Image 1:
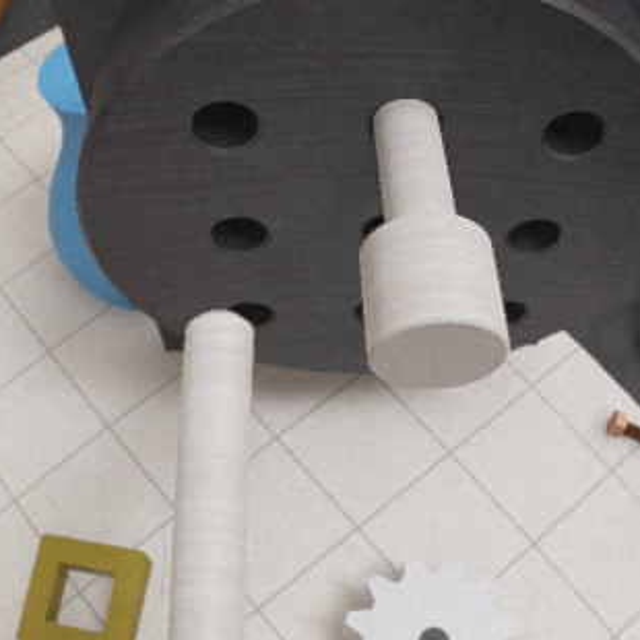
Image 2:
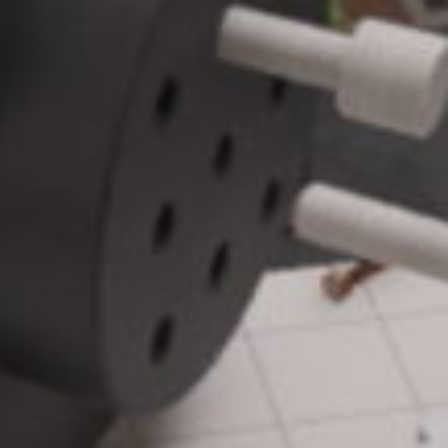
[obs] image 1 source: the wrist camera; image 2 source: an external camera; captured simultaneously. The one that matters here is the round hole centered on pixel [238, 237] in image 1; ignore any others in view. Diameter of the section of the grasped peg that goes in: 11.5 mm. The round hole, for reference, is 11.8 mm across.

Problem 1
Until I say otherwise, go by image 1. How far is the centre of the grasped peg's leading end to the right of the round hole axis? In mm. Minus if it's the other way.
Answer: -3.1
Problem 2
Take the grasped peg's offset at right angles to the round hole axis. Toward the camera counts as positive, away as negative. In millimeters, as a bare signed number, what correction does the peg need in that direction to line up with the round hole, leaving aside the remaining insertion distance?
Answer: -16.5
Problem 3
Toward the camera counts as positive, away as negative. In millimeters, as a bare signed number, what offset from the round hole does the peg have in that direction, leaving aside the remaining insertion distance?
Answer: 16.5
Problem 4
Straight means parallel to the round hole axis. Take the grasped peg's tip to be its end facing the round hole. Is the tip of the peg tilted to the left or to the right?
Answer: The tip is tilted to the right.
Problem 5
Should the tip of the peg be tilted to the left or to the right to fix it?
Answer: The tip should be tilted to the left.
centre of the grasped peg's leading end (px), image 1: [220, 322]
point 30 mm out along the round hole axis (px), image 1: [237, 358]
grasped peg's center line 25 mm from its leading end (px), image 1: [213, 456]
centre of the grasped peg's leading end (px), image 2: [300, 207]
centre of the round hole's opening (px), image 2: [165, 228]
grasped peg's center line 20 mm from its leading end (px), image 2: [386, 235]
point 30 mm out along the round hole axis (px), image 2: [287, 265]
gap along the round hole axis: 32.3 mm
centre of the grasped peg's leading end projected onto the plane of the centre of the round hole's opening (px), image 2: [163, 167]
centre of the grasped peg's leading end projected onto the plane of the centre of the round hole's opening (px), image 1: [224, 185]
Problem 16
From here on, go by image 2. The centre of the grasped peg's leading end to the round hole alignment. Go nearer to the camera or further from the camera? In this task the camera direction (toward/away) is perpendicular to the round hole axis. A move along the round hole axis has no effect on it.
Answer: further
